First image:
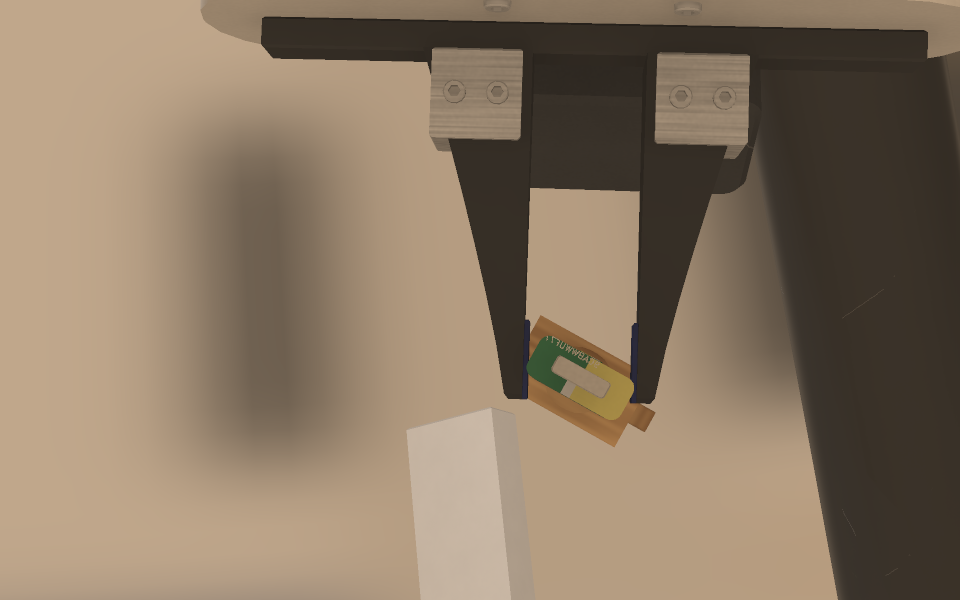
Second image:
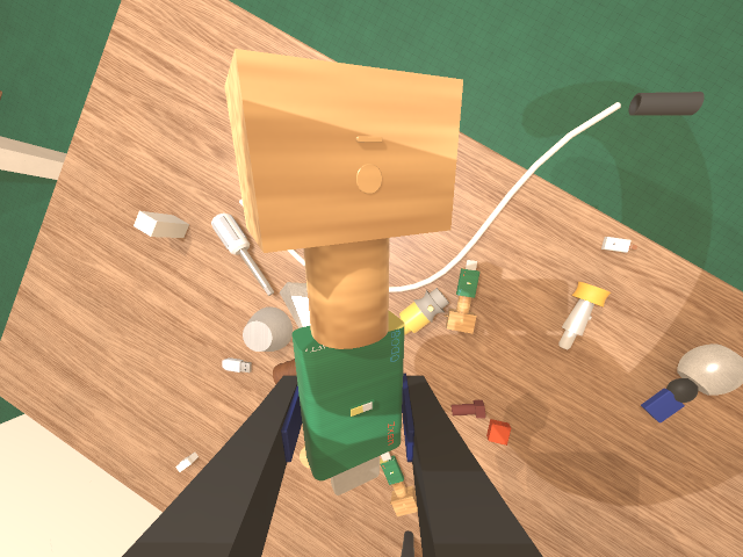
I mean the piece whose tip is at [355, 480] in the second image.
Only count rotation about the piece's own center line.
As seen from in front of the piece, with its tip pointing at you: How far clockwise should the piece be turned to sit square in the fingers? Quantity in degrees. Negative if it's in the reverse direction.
-27.3

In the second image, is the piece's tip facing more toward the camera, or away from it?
Away
